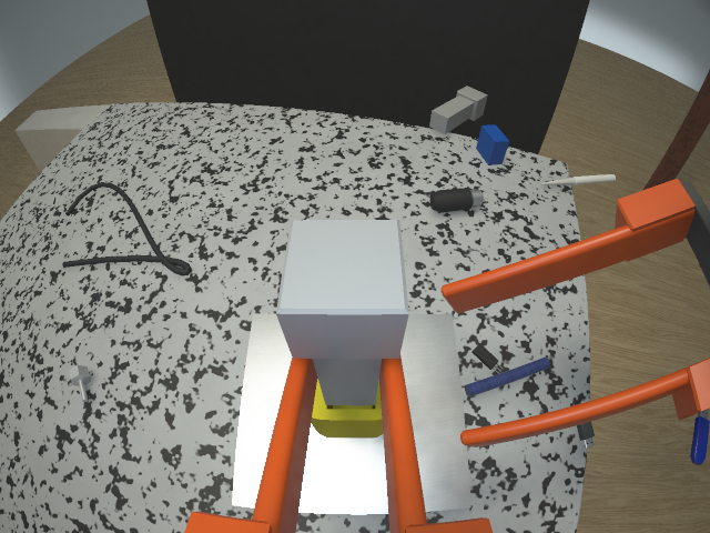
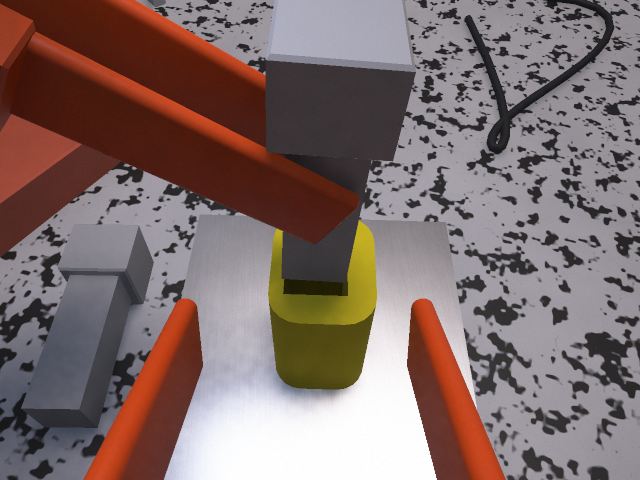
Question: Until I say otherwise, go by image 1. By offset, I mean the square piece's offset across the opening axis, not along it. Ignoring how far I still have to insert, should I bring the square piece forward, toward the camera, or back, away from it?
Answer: I should bring it back.

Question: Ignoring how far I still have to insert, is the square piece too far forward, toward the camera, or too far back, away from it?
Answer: It's too far forward.

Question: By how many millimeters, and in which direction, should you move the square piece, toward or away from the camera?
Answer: 0.9 mm away from the camera

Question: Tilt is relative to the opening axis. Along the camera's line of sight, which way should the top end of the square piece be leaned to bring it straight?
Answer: Toward the camera

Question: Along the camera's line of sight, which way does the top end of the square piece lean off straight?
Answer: Away from the camera

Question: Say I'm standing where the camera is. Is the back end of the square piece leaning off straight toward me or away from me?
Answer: Away
